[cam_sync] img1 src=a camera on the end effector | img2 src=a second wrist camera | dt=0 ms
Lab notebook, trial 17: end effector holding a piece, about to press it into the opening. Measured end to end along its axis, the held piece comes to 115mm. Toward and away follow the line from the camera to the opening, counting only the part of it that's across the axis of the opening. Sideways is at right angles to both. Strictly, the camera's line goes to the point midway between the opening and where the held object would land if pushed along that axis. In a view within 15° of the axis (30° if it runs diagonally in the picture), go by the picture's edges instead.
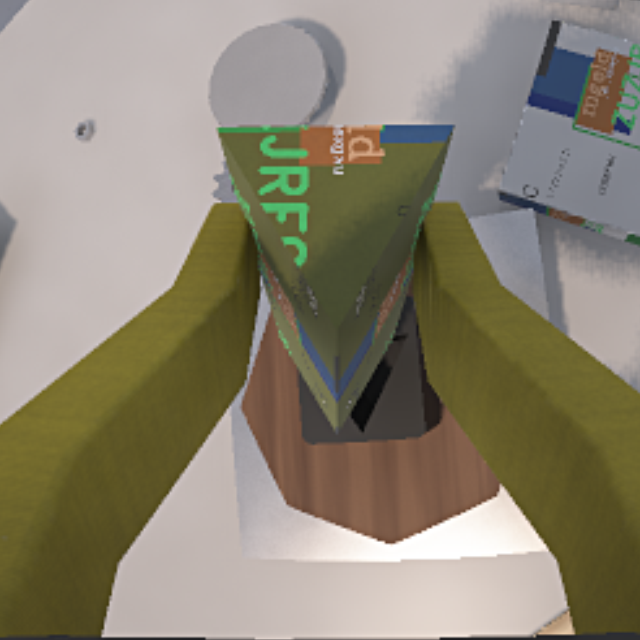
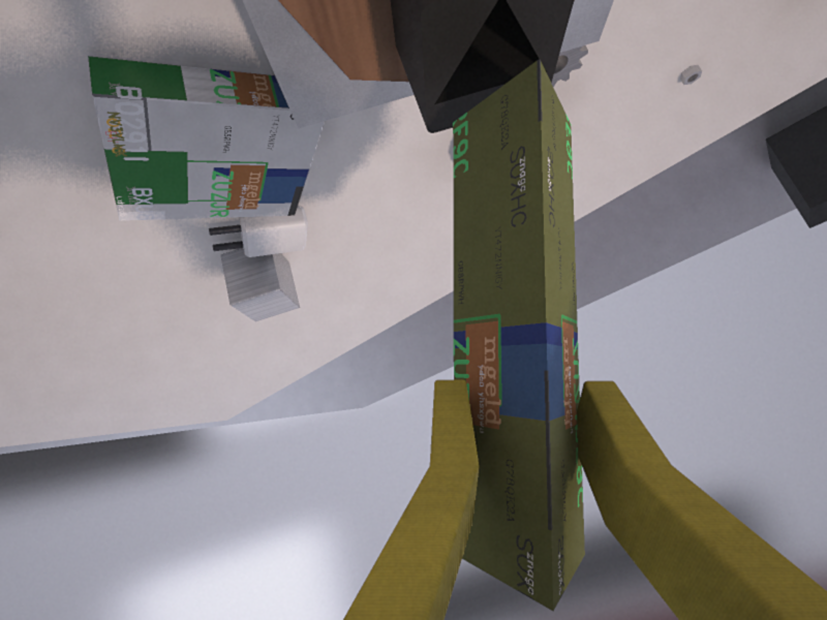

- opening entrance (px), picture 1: (357, 371)
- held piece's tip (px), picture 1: (337, 369)
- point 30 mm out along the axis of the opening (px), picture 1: (327, 373)
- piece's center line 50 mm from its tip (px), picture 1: (336, 323)
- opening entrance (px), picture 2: (494, 61)
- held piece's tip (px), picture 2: (519, 105)
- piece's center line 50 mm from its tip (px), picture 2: (523, 294)
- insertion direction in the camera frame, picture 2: [-0.29, -0.91, 0.31]
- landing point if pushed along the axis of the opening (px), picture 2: (500, 61)
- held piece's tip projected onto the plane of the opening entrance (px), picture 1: (351, 368)

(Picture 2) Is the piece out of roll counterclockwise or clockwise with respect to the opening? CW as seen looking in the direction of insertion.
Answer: clockwise

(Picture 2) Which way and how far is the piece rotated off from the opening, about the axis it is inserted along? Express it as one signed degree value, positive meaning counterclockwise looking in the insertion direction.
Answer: -3°

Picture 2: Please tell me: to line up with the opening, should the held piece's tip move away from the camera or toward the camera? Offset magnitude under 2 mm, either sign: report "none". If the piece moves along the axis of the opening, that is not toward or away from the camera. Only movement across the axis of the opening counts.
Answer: none

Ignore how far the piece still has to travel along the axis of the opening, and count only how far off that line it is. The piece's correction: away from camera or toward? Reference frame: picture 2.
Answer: Toward the camera.

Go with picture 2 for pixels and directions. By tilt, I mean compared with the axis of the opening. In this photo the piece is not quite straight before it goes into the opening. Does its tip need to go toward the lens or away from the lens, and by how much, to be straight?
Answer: Away from the lens, 4°

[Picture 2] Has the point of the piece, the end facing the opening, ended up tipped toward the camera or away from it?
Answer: Toward the camera

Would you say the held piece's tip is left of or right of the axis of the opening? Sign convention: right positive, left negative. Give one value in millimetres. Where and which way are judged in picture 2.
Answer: 1.3

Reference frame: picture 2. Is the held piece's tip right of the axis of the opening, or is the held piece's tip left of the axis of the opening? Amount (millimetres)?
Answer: right, 1.3 mm

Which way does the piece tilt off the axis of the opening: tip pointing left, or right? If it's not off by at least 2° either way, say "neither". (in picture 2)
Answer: right

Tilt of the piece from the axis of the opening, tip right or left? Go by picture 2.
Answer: right

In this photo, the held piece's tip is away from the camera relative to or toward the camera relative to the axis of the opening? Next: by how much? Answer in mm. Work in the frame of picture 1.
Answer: away, 1.9 mm
